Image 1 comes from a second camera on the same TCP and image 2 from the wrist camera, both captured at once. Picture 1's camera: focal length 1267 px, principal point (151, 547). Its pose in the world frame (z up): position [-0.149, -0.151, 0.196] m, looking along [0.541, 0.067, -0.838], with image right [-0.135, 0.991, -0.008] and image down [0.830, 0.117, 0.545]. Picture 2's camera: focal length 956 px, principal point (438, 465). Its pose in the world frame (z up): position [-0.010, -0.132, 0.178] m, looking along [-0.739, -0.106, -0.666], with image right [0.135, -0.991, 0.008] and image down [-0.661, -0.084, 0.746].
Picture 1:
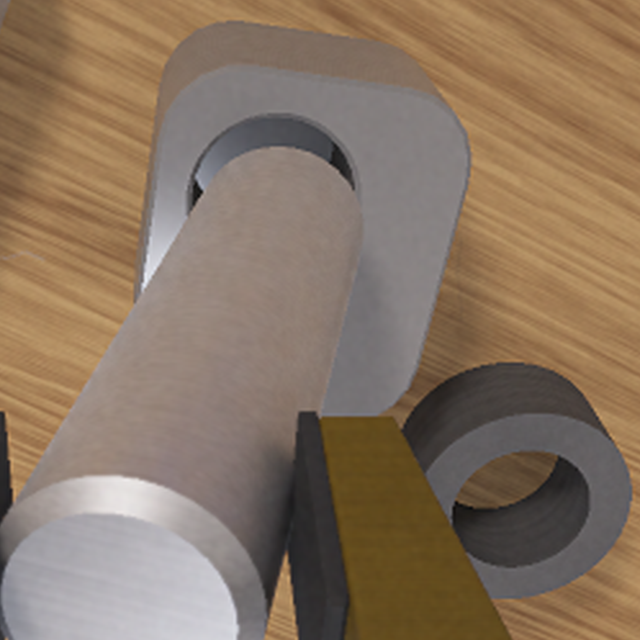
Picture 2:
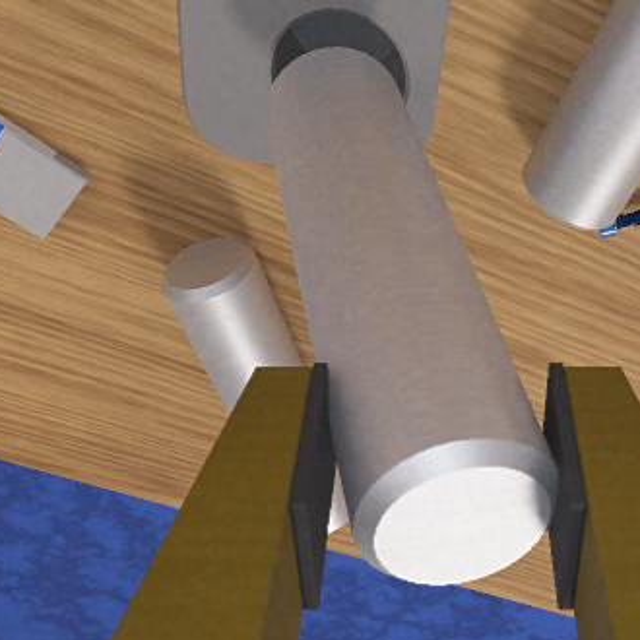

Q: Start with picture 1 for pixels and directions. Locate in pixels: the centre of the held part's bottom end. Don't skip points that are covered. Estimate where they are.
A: (280, 227)

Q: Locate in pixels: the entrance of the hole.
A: (273, 202)

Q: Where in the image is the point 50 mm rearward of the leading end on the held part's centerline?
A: (215, 382)

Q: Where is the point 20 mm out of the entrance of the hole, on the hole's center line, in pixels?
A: (284, 250)

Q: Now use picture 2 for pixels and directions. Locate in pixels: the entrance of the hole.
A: (338, 81)

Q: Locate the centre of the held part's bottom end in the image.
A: (332, 110)

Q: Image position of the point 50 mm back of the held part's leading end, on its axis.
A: (388, 286)

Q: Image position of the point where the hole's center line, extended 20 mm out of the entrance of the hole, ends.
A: (330, 140)

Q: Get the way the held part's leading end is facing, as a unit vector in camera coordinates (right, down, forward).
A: [-0.22, -0.72, 0.65]

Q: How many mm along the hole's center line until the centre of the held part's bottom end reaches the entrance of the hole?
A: 10 mm

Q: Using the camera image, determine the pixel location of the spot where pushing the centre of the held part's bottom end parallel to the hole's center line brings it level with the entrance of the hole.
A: (336, 81)

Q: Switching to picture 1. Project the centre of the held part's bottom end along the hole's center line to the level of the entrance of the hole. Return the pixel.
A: (275, 203)

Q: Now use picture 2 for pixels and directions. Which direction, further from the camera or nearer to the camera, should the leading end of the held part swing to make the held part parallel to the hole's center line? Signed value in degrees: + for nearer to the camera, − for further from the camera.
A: 3

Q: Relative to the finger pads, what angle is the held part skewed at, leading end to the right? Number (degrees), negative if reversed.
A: -13

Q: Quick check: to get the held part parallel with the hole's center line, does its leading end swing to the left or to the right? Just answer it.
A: Right

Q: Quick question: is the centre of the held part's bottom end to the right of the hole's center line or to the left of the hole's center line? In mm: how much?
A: 0 mm
